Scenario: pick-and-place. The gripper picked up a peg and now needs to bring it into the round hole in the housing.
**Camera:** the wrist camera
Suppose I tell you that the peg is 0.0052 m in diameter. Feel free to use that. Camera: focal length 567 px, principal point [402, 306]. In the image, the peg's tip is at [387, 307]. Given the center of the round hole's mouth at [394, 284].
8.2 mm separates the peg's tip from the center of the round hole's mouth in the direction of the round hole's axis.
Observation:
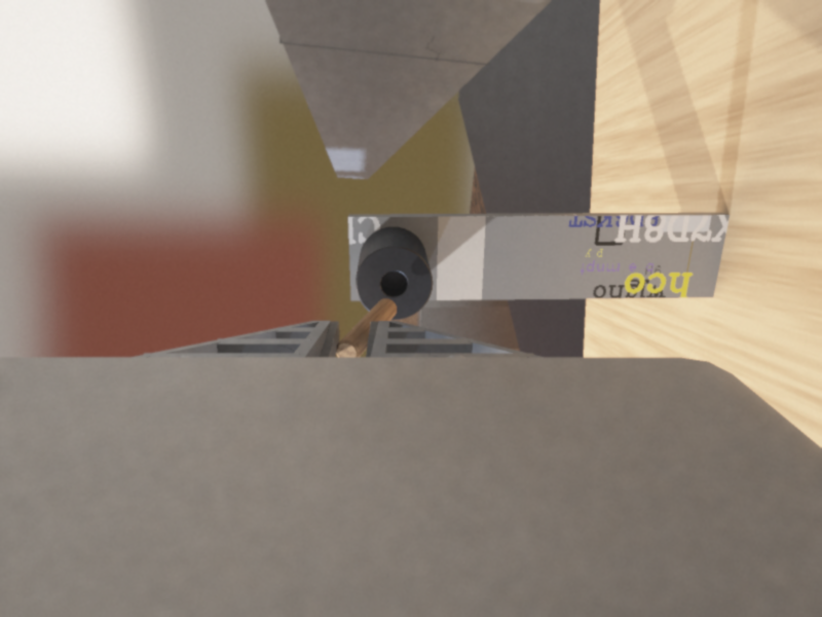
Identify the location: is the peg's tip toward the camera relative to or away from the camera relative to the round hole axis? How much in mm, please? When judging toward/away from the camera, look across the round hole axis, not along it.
3.5 mm away
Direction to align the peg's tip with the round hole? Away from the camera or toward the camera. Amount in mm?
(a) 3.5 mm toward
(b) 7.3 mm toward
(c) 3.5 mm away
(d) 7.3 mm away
a
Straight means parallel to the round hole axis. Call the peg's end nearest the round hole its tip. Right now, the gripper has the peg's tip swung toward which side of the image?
Right
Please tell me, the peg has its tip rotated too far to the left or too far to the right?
Too far to the right.
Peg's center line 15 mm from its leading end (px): [367, 329]
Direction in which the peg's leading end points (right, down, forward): [0.27, -0.32, 0.91]
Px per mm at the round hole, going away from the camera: 3.6
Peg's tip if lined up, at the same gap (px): [394, 294]
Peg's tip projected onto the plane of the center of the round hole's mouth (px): [387, 297]
